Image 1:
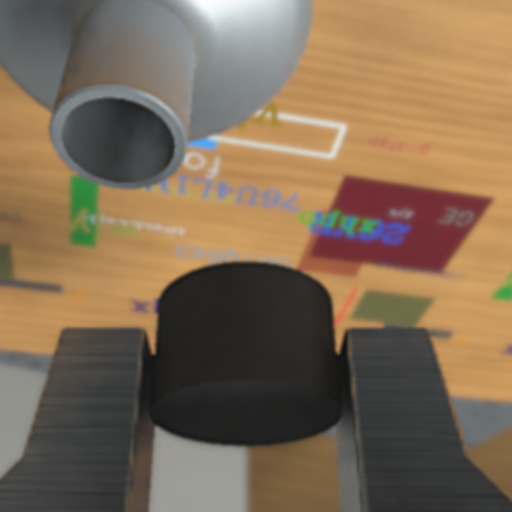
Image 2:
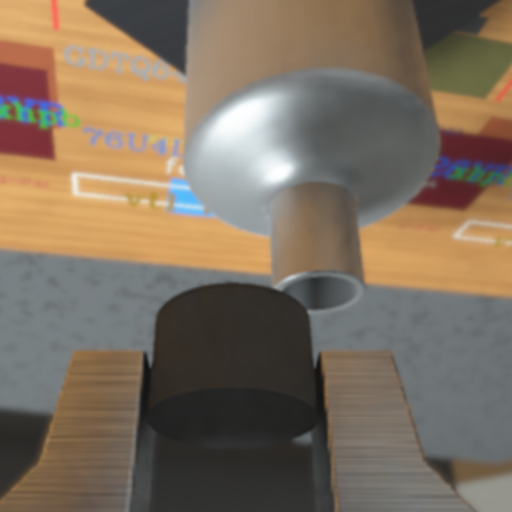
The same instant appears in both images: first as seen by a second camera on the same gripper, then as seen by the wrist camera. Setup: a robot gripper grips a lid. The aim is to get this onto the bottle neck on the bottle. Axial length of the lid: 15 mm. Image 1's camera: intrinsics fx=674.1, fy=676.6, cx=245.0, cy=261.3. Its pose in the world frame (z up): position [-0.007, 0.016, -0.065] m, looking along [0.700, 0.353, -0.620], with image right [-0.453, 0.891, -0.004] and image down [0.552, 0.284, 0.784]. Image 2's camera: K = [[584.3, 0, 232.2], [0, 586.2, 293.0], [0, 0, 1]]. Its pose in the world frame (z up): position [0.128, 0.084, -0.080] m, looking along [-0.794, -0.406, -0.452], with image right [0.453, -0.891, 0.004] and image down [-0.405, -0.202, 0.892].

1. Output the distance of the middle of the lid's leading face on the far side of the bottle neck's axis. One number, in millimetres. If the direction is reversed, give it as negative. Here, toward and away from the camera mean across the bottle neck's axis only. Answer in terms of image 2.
-17.8
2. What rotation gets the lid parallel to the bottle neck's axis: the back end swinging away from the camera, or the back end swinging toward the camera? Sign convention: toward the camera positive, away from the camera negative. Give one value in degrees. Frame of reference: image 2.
-6
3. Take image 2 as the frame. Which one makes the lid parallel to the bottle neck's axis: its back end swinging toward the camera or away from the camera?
away
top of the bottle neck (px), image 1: (118, 143)
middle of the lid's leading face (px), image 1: (245, 306)
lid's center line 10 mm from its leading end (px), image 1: (245, 378)
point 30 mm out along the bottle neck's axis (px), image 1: (81, 354)
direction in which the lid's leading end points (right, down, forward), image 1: [0.00, -0.84, 0.54]
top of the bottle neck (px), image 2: (318, 294)
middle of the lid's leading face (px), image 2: (232, 324)
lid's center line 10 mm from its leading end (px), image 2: (232, 387)
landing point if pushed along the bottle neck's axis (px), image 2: (232, 247)
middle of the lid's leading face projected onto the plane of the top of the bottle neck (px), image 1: (245, 230)
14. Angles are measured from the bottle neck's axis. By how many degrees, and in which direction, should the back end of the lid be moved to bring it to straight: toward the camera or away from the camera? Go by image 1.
6°, toward the camera
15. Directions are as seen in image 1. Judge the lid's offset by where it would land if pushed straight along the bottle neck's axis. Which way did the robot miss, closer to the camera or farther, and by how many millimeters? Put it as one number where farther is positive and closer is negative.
+14.3 mm
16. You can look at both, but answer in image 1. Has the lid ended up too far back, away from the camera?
Yes
